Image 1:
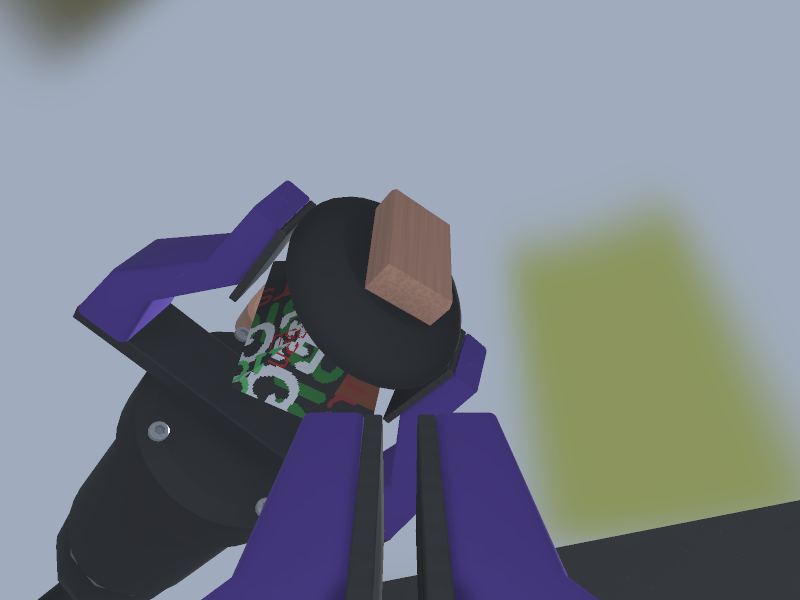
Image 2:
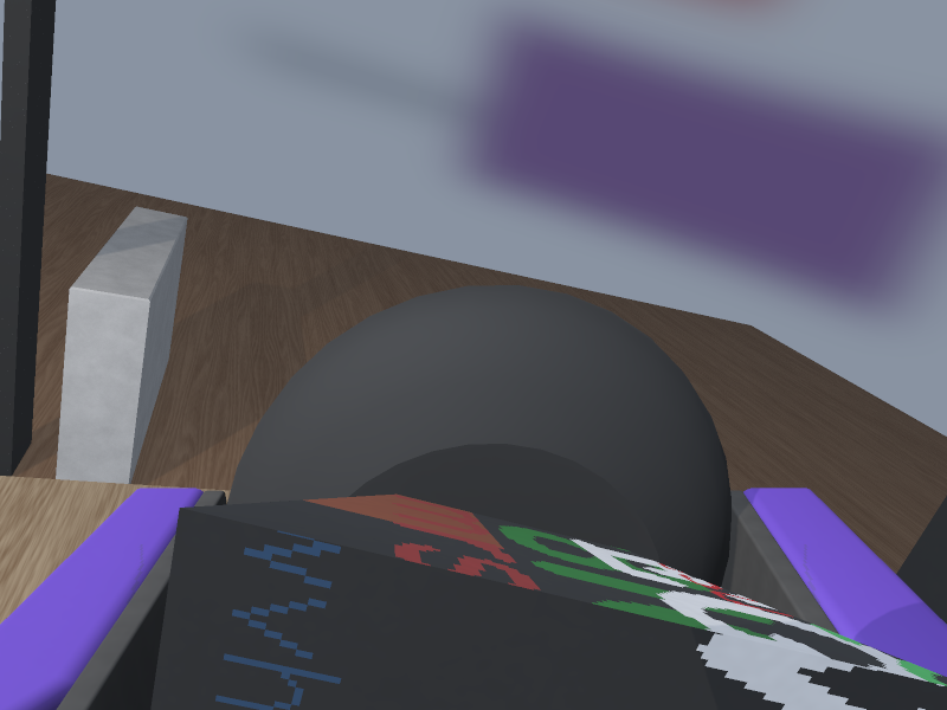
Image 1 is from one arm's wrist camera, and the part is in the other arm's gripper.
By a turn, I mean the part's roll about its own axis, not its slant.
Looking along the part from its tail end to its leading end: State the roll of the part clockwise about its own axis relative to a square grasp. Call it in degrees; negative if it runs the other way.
16
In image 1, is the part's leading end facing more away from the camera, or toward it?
toward
